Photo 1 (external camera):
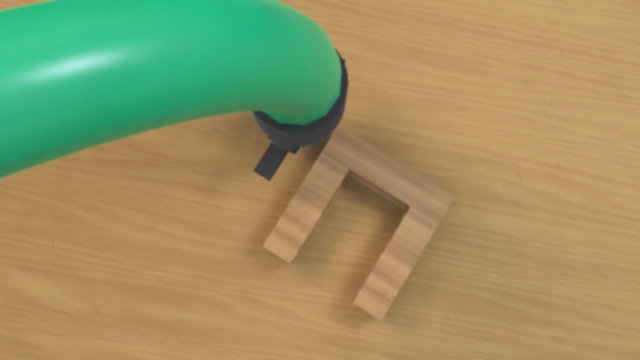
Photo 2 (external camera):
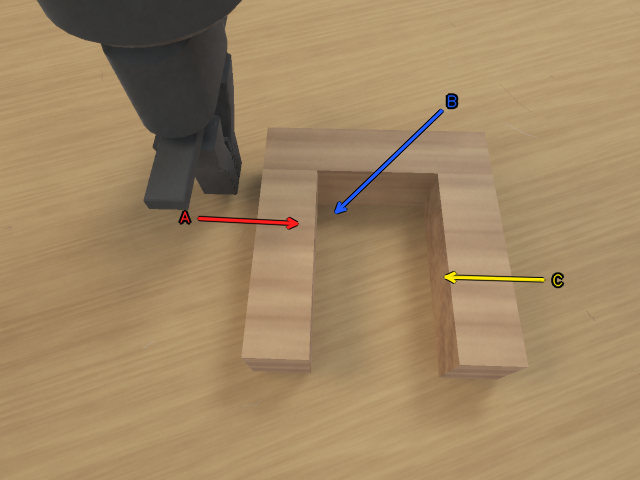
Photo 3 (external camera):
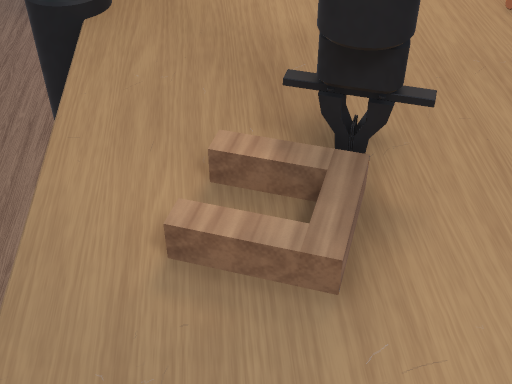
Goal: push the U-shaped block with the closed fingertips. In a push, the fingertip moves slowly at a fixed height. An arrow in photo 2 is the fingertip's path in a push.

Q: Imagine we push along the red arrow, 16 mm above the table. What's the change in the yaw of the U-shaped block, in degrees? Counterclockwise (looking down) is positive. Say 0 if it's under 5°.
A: 0
